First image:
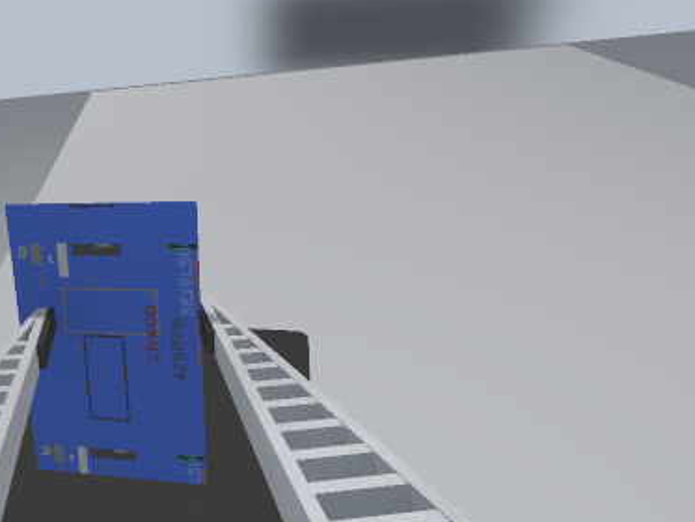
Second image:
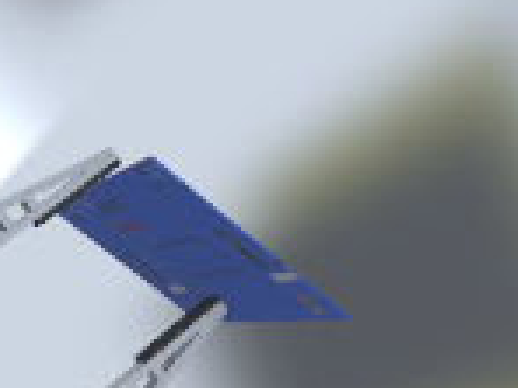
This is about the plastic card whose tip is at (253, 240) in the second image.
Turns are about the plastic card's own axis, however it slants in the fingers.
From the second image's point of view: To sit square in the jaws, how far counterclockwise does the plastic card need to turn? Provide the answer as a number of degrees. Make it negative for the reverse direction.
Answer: -17
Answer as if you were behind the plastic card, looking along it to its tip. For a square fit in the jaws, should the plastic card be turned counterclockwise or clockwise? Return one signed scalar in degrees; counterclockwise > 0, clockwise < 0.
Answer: 17
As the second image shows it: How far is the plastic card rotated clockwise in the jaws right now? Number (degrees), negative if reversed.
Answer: -17
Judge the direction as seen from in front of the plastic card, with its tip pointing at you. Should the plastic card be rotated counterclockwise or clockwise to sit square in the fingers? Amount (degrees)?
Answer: 17° clockwise
